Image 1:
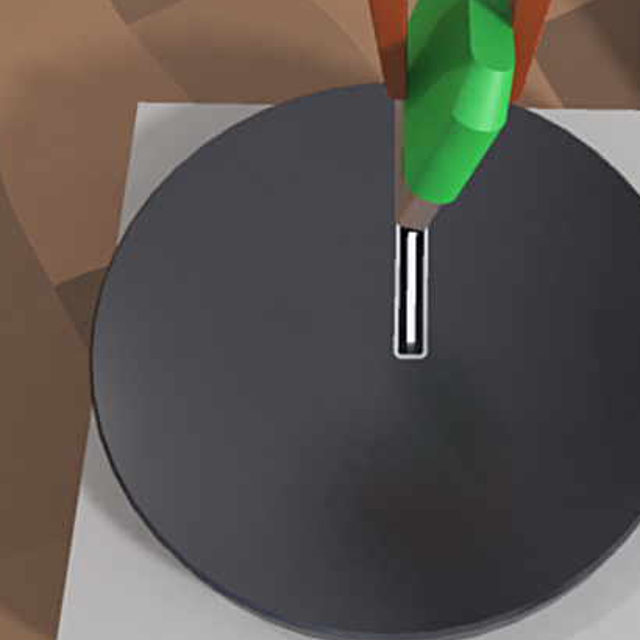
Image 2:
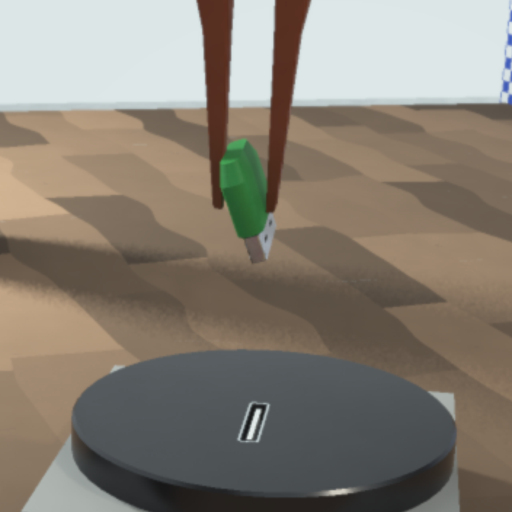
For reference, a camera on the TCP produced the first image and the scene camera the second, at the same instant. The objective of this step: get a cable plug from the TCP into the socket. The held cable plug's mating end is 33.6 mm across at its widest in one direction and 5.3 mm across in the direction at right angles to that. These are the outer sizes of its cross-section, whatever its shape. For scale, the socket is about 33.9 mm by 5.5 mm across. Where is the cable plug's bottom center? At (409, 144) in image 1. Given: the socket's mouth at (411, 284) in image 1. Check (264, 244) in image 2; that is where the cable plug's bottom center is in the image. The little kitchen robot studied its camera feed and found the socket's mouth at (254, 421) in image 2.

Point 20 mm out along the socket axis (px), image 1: (411, 239)
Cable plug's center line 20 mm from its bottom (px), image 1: (455, 61)
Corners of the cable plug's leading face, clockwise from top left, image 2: (262, 229), (276, 225), (267, 260), (251, 264)
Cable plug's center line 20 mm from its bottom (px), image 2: (245, 187)
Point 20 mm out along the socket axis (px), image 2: (256, 365)
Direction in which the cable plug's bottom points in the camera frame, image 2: [0.28, 0.88, 0.37]
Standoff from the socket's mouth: 60.4 mm
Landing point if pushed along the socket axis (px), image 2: (255, 416)
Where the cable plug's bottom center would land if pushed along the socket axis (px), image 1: (411, 305)

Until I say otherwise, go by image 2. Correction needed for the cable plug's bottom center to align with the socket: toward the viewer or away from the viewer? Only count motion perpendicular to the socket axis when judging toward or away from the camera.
Toward

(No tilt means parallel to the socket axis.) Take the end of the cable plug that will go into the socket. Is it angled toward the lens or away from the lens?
Away from the lens

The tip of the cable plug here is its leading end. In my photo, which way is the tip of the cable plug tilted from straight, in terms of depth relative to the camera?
Away from the camera

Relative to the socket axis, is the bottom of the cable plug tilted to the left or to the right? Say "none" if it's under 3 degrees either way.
Right

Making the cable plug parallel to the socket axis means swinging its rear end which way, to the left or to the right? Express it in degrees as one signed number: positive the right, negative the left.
+20

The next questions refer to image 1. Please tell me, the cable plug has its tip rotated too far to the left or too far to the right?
Too far to the left.

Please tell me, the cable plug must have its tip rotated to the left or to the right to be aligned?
To the right.
